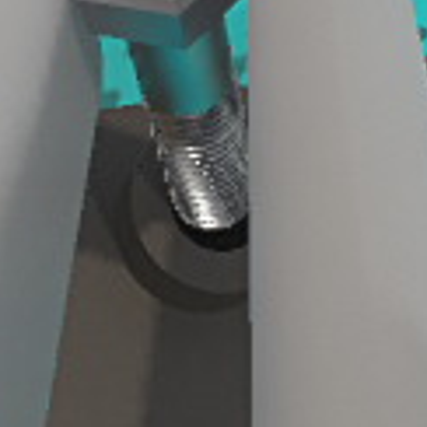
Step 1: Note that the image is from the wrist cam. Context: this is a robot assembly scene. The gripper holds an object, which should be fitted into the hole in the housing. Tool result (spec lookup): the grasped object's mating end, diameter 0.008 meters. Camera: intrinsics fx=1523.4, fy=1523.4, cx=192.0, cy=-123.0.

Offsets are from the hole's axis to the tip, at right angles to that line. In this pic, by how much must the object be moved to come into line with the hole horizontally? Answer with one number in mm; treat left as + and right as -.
-1 mm
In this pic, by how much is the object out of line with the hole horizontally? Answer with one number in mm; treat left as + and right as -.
+1 mm
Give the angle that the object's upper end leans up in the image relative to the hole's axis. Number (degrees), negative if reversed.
6
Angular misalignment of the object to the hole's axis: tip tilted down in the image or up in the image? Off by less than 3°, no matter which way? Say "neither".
Down
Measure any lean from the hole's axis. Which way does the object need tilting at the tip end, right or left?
Left
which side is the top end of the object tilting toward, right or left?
left
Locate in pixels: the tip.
(214, 191)
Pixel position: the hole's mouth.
(218, 203)
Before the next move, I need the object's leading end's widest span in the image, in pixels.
83
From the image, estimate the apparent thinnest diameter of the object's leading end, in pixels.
77
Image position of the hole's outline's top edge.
(217, 156)
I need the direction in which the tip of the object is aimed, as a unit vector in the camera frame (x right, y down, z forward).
[0.11, 0.58, 0.80]
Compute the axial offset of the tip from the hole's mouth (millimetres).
1
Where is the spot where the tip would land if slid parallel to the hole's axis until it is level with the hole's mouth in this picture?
(210, 196)
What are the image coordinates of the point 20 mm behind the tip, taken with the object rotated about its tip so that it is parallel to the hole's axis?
(277, 114)
